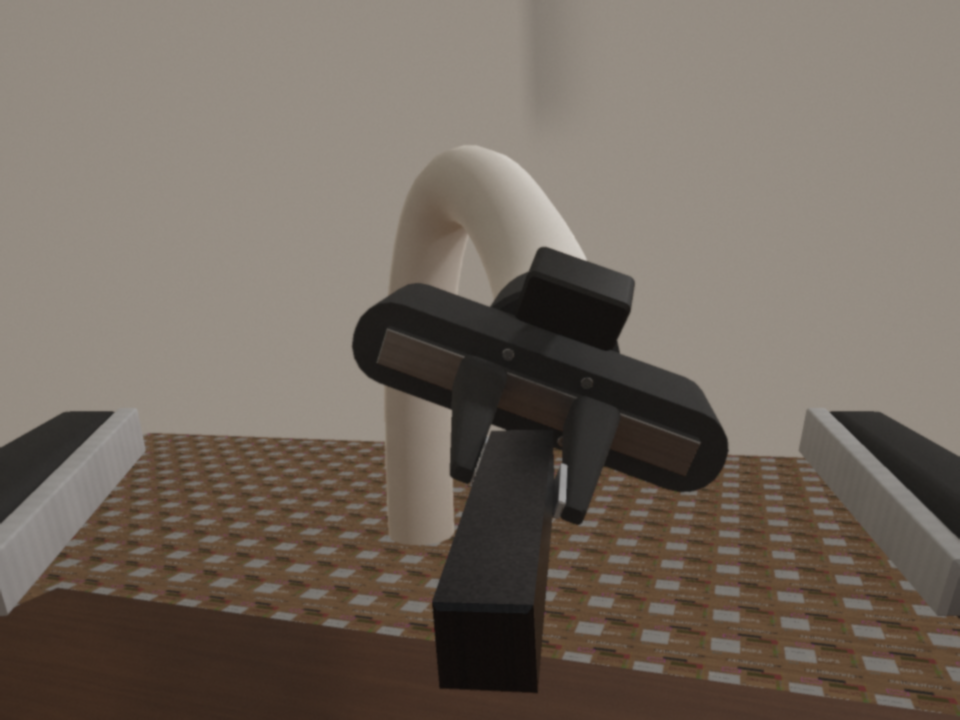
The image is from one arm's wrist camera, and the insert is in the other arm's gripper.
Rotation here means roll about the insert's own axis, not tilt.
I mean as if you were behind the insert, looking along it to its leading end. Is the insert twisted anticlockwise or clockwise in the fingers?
Clockwise
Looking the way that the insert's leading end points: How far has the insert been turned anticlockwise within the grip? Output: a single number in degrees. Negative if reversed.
-22
